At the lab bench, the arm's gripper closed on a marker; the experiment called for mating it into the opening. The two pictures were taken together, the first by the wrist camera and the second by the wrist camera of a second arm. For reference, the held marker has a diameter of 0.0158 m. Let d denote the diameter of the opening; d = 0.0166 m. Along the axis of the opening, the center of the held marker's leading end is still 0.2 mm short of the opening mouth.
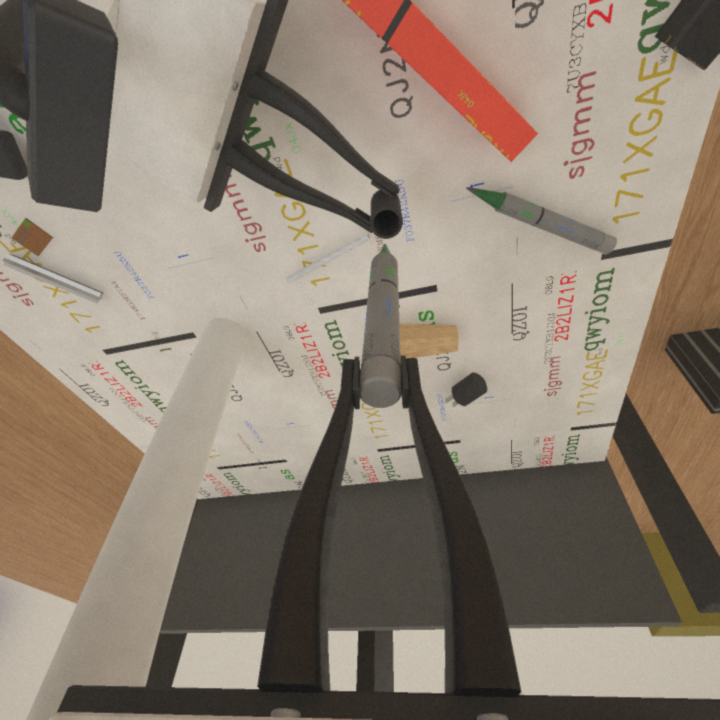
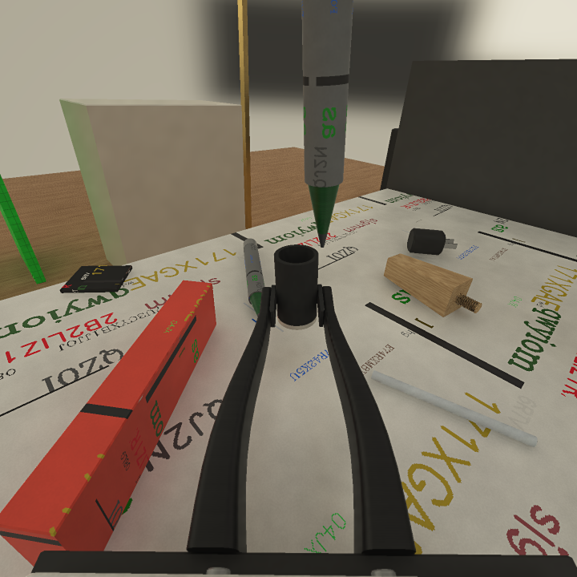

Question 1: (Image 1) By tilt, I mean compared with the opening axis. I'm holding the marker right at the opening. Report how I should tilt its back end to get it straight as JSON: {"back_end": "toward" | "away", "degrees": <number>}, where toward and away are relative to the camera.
{"back_end": "away", "degrees": 3}

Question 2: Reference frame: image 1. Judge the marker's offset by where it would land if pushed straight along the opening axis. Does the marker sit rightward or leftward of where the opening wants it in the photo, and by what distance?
Leftward, 2 mm

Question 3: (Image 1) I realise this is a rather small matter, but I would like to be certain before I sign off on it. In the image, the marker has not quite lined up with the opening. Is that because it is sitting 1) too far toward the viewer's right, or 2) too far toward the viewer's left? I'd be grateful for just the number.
2

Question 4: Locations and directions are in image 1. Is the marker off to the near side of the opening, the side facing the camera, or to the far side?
far

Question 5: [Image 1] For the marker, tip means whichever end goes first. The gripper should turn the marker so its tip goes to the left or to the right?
So the tip goes to the left.

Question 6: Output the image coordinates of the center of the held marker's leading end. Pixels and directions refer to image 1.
[385, 244]

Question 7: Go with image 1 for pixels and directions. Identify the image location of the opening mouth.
[386, 223]

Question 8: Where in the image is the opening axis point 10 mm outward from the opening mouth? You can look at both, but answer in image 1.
[387, 229]

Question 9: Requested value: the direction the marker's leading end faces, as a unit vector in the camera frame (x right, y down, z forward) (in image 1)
[0.06, -0.62, 0.78]

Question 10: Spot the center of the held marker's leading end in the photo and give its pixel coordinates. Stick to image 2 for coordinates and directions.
[322, 246]

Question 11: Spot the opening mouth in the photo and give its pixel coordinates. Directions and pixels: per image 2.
[296, 254]

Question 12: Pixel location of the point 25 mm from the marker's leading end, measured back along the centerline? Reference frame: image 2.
[323, 195]

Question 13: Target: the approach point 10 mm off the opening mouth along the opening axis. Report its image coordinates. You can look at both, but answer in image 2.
[295, 233]

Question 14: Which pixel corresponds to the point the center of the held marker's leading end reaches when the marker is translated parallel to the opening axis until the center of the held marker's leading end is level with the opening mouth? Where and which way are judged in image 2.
[322, 247]

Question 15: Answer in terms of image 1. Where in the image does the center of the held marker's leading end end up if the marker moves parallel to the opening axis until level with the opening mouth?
[385, 244]

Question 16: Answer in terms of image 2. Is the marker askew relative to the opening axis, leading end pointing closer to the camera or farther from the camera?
Farther

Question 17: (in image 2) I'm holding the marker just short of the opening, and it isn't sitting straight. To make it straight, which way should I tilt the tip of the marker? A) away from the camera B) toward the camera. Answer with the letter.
B
